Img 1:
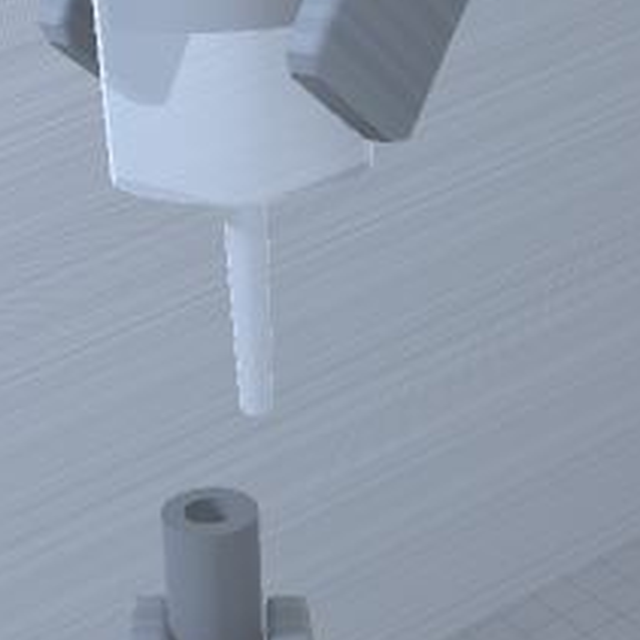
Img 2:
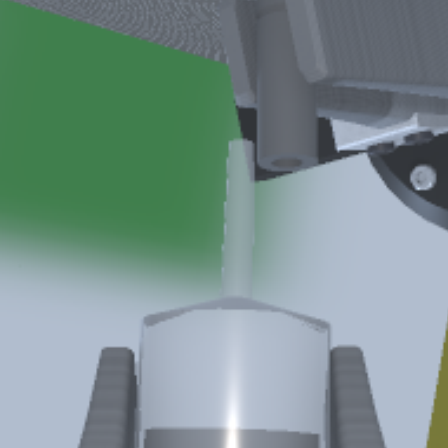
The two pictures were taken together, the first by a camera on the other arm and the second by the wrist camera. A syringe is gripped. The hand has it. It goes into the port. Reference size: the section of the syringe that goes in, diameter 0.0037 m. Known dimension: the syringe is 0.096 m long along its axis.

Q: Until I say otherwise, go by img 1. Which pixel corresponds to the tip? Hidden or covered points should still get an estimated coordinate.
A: [257, 408]
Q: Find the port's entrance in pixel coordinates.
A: [209, 510]
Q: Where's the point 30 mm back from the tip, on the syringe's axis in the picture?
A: [236, 72]
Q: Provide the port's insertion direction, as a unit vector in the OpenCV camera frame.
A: [0.04, 0.88, 0.47]
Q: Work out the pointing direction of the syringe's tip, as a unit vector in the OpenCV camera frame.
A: [0.06, 0.89, 0.44]
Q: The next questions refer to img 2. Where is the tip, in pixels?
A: [241, 143]
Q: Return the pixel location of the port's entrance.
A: [287, 163]
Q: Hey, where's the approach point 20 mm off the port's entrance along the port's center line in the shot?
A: [289, 309]
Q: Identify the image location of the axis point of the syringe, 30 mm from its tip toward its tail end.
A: [233, 392]
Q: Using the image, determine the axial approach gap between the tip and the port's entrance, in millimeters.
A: 2.0 mm
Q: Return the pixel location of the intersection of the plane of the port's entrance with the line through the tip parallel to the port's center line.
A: [241, 127]
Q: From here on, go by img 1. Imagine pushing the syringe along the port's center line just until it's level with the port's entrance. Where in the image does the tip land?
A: [257, 428]
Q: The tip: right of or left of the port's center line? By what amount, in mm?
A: Right, 4.5 mm
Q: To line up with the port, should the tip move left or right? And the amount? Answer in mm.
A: Left, 4.5 mm
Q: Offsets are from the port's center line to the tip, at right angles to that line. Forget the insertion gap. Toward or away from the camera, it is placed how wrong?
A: Too far away from the camera
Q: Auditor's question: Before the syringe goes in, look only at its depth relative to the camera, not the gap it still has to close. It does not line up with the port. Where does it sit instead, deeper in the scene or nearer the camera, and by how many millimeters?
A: Deeper in the scene, 15.1 mm
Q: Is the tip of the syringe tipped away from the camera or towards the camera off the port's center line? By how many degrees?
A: Towards, 1.4°
